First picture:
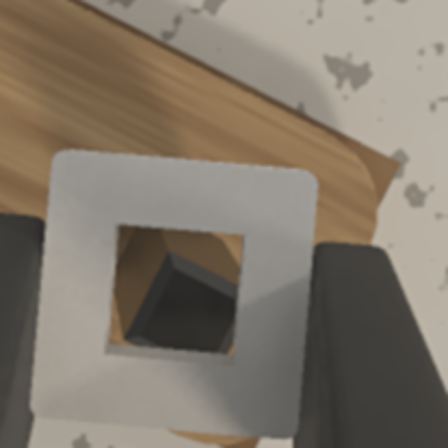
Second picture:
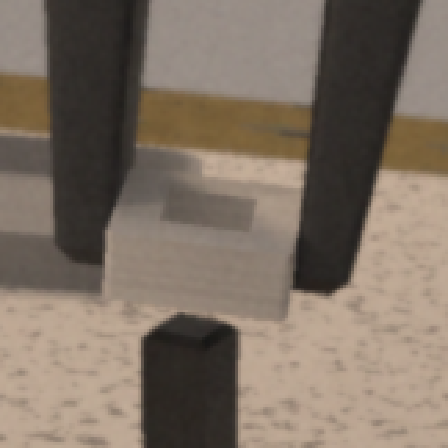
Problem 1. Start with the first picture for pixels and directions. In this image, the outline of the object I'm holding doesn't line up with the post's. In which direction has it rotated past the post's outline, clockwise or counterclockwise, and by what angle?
Counterclockwise, 22°.

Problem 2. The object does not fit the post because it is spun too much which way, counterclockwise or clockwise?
counterclockwise

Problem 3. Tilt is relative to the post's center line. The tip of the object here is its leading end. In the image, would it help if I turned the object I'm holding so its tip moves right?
No

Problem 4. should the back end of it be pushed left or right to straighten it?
right

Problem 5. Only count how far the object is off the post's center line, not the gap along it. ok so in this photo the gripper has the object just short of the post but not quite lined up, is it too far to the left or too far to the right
too far to the left

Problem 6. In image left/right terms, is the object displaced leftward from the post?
Yes

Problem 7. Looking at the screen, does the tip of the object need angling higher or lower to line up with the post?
Higher

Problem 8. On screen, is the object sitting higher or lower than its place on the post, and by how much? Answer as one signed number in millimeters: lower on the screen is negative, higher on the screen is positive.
+4 mm

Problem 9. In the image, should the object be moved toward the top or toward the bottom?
Bottom

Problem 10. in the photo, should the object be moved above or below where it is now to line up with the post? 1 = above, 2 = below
2
